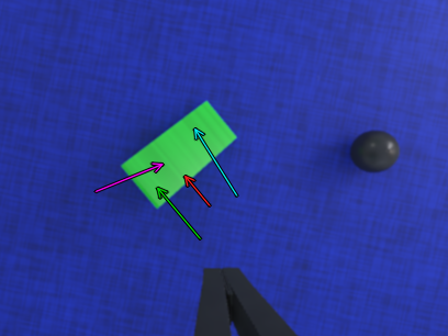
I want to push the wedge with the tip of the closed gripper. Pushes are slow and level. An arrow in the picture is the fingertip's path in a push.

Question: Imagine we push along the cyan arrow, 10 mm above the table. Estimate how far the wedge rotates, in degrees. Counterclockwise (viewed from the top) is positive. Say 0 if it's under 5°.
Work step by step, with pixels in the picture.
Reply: The push goes from [236, 195] to [195, 129].
In the picture, it goes mostly up.
The center of mass is at [171, 160].
The push's line passes right of the center of mass.
Pushing up, right of the center of mass, turns it counterclockwise.
Answer: 43
